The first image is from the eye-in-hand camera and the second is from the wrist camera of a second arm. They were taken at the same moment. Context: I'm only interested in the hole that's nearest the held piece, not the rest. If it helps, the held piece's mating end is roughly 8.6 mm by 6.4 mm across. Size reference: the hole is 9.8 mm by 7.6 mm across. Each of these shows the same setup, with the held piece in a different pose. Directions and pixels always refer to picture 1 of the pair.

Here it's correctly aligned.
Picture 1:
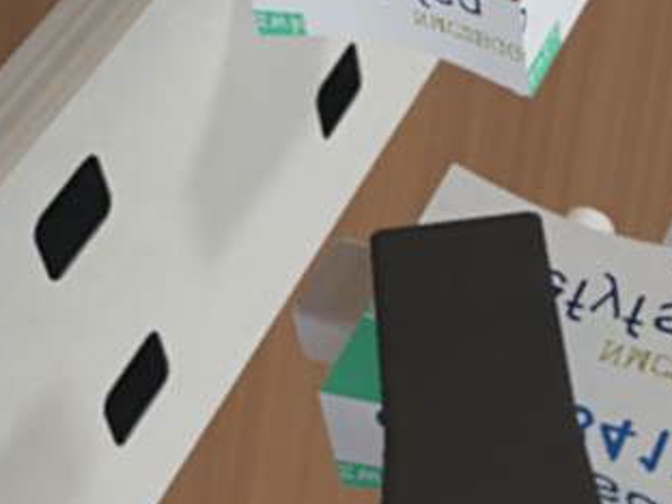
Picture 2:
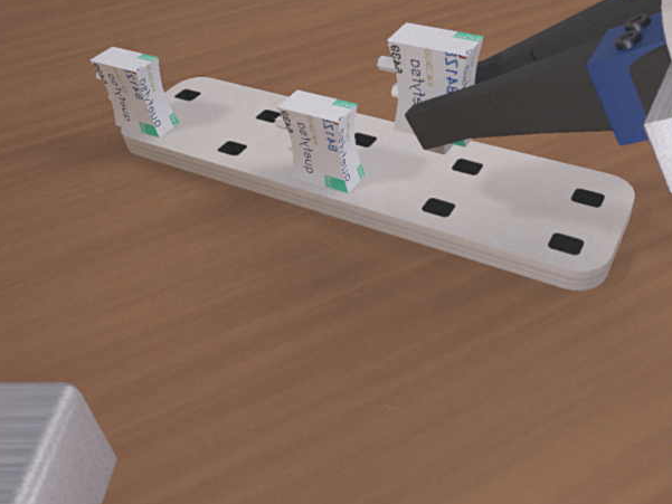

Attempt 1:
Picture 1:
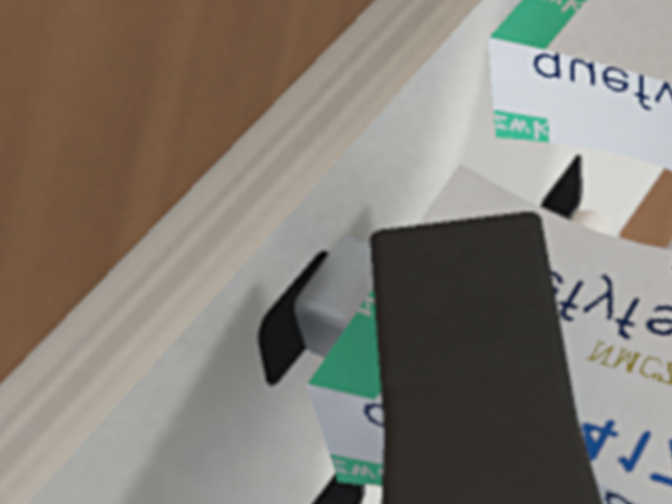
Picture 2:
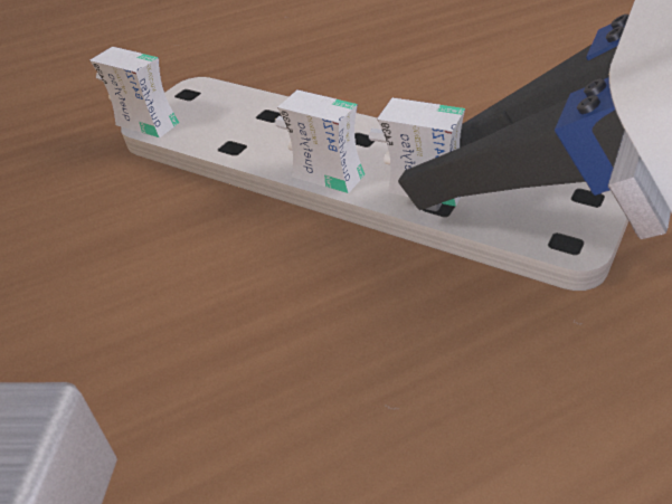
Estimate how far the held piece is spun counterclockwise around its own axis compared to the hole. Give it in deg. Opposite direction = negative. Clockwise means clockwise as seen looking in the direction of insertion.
5
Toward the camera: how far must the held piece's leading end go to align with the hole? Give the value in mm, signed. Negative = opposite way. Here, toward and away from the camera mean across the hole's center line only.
2.2
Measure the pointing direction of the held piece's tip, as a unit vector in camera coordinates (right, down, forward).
[-0.81, -0.20, 0.55]

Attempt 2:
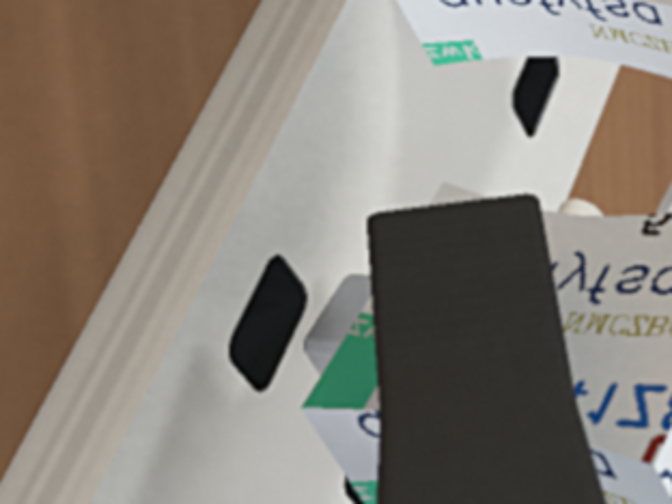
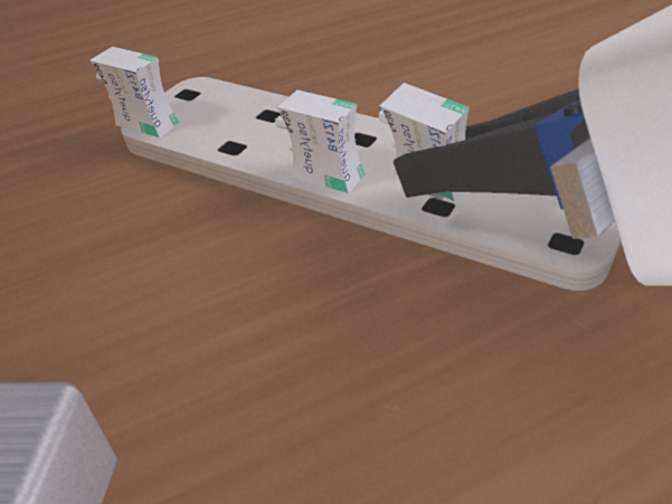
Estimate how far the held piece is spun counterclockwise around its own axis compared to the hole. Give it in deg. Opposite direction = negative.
-11
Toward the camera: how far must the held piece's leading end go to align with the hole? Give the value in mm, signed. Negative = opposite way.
1.9
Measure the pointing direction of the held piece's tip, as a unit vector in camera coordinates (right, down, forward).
[-0.73, 0.04, 0.68]

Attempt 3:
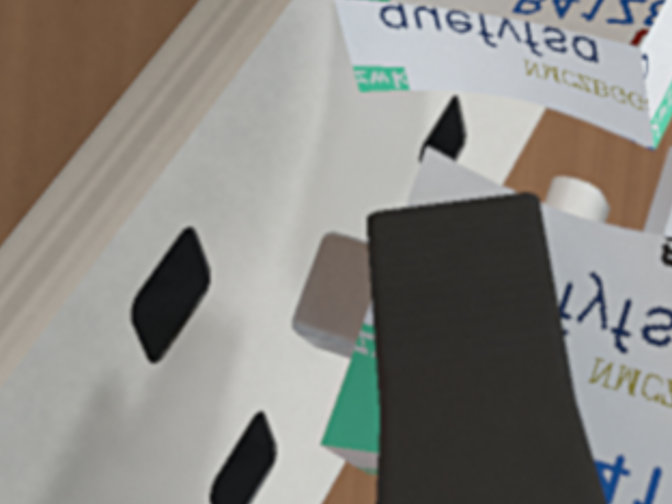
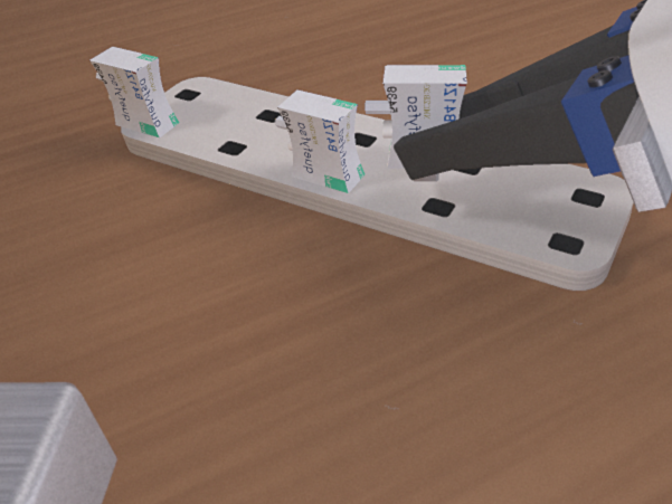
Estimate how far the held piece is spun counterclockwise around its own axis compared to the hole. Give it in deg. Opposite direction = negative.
25
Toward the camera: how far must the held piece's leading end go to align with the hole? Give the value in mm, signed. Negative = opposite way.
2.6
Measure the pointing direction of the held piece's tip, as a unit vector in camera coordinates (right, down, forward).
[-0.86, -0.19, 0.48]
